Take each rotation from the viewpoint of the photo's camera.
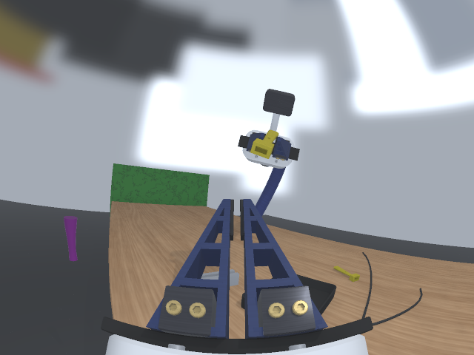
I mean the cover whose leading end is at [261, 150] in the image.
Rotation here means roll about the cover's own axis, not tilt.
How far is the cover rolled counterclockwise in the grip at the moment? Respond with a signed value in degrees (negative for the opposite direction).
-5

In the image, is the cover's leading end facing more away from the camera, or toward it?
toward
